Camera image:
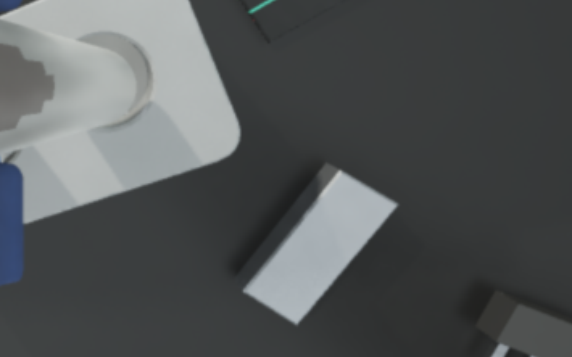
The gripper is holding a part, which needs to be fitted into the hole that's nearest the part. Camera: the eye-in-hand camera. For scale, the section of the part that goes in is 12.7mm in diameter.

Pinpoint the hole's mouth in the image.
[102, 82]
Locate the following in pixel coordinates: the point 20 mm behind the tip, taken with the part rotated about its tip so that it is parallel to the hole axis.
[105, 103]
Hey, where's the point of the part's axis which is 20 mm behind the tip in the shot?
[67, 86]
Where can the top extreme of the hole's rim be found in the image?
[104, 34]
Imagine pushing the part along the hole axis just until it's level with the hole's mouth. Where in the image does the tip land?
[94, 84]
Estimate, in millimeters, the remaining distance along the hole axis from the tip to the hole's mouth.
Can't tell exactly when looking along the axis: probably 0 to 8 mm. A side view would help.
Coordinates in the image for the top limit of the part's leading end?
[98, 52]
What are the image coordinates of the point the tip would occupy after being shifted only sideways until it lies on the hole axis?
[104, 85]
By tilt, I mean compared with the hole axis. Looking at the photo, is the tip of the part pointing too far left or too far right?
It's pointing too far right.
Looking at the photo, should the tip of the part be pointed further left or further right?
It should be pointed further left.
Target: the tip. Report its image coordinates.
[96, 86]
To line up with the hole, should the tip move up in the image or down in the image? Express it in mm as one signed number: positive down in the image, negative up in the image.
-0.3
